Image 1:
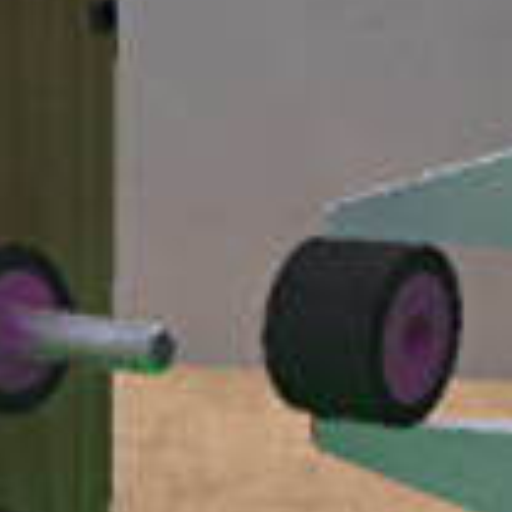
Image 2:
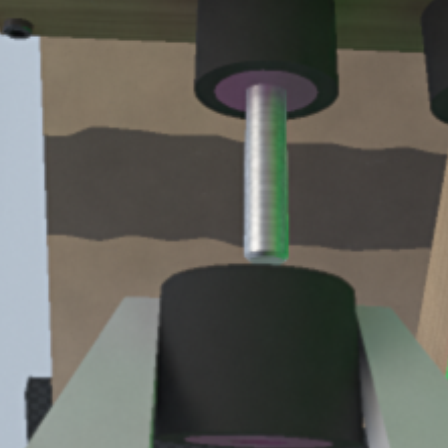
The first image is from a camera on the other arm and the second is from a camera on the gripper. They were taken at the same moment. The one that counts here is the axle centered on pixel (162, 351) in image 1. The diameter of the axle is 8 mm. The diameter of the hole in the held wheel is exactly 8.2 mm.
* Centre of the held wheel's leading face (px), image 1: (310, 325)
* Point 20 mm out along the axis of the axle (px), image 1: (263, 365)
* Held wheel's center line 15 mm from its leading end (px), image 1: (386, 334)
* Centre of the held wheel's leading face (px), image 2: (256, 286)
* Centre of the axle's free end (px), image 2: (266, 260)
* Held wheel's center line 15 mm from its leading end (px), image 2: (257, 396)
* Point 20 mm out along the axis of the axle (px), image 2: (266, 381)
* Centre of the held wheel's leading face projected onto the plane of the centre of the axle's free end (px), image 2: (257, 216)
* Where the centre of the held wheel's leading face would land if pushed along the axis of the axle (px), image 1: (260, 319)
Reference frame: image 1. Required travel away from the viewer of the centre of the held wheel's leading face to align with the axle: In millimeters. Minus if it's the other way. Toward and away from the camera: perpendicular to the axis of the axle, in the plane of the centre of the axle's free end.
-25
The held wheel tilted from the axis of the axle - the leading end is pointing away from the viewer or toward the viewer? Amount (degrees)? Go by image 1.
1° away
